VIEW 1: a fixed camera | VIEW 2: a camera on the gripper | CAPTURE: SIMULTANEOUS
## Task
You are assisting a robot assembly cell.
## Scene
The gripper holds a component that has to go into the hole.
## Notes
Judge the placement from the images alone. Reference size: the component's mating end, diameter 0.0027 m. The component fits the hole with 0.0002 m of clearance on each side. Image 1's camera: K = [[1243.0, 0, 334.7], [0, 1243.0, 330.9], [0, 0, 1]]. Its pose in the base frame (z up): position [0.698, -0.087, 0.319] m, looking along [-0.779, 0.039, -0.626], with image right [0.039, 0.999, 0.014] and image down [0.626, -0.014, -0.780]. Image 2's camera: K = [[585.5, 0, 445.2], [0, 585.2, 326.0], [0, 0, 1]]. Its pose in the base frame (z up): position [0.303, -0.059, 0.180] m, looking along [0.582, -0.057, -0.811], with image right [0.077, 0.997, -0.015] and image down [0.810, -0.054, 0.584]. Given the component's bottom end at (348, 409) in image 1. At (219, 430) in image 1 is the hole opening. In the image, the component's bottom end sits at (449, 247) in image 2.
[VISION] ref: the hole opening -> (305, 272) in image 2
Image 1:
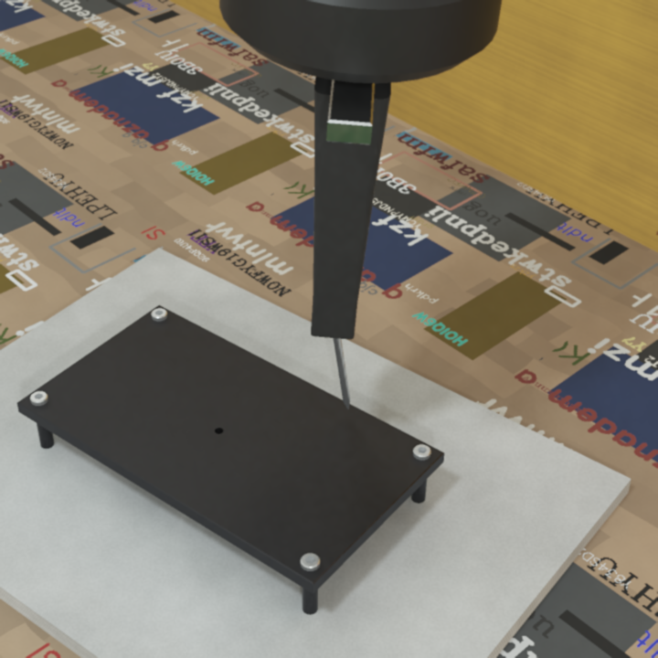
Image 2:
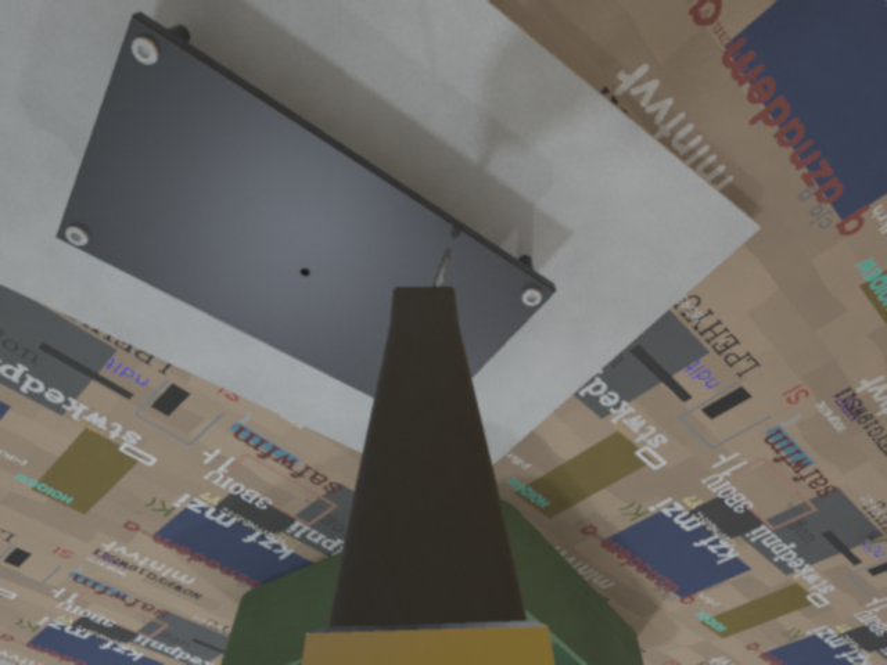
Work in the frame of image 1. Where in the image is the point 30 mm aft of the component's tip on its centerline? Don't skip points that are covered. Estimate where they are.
(337, 340)
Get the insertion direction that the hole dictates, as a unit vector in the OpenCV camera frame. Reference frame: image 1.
[-0.01, 0.78, 0.63]
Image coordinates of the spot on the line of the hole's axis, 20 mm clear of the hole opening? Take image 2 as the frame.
(289, 309)
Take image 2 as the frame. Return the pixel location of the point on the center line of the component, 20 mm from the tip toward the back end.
(438, 282)
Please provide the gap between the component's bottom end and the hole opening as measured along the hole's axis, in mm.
2.8 mm
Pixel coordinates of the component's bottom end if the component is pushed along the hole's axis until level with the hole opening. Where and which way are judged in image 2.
(449, 242)
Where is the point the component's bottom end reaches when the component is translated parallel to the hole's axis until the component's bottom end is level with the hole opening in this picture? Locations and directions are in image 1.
(348, 415)
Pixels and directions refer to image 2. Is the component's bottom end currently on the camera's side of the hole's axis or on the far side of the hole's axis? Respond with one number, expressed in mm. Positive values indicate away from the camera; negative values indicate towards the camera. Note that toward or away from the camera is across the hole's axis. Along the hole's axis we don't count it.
-21.2
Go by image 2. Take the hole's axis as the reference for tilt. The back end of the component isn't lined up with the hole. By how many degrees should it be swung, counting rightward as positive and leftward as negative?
+7.9°
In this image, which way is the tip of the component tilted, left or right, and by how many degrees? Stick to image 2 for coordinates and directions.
Right, 7.9 degrees
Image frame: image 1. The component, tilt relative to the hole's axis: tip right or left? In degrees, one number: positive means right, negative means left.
7.9
